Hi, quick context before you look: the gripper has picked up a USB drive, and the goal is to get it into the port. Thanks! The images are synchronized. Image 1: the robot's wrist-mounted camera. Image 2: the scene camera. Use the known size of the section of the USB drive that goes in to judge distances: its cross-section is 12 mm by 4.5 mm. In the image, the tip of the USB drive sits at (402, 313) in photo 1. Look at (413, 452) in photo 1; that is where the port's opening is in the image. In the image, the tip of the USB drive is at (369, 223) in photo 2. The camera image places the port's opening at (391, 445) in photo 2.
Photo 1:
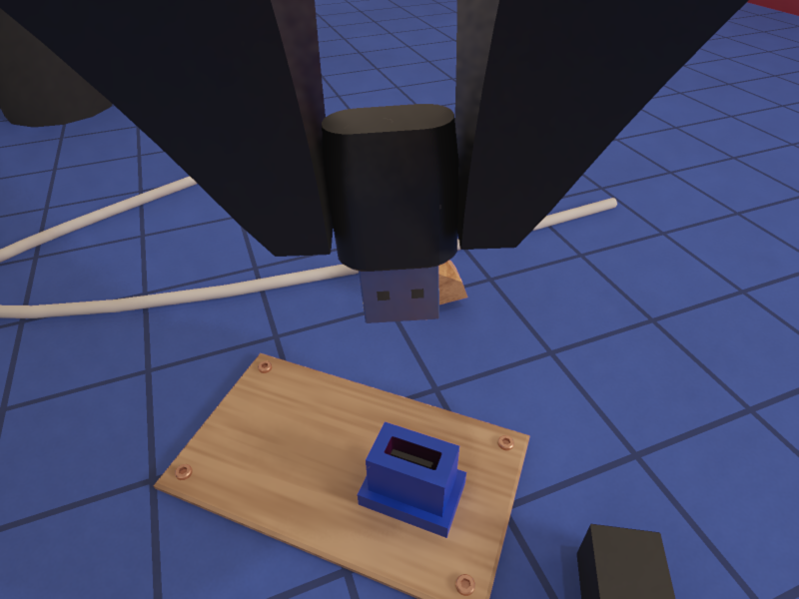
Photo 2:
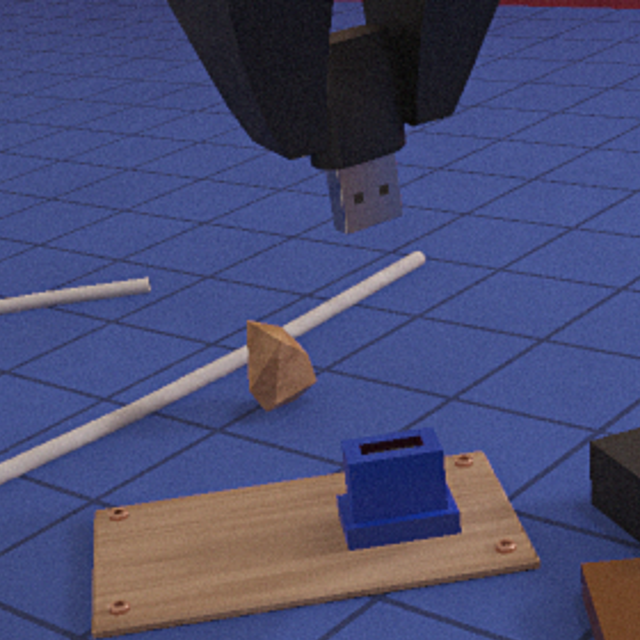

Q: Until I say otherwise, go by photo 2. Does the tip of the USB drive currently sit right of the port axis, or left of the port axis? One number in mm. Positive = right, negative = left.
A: -0.2

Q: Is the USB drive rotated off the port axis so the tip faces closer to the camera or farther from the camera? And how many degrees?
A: 0°

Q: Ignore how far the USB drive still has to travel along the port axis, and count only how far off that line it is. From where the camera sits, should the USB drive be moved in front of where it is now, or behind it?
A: behind

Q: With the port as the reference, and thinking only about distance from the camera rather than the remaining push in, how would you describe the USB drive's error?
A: Closer to the camera than the target

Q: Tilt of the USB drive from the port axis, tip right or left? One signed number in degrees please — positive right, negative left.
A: 3

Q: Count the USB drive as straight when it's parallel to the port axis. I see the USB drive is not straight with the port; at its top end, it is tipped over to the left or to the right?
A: It is tipped to the left.

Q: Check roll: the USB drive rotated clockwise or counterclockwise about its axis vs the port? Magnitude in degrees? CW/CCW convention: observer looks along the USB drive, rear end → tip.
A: counterclockwise, 23°

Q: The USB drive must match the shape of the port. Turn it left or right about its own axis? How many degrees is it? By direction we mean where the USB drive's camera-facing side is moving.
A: left, 23°
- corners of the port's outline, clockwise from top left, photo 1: (391, 435), (442, 452), (435, 471), (383, 453)
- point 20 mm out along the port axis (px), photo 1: (413, 396)
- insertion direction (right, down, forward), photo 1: [0.01, 0.75, 0.66]
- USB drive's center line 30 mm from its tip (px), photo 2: (343, 50)
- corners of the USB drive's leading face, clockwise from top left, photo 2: (334, 230), (390, 211), (404, 215), (347, 235)
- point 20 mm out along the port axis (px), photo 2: (382, 349)
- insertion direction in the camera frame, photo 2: [0.11, 0.86, 0.49]
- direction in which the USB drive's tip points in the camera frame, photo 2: [0.16, 0.86, 0.49]
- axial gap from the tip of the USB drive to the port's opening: 45.7 mm
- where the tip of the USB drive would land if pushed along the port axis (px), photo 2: (391, 453)
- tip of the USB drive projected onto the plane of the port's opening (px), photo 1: (404, 465)

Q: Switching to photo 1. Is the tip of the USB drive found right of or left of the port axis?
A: left

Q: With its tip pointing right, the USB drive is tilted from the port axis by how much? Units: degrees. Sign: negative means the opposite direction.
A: 3
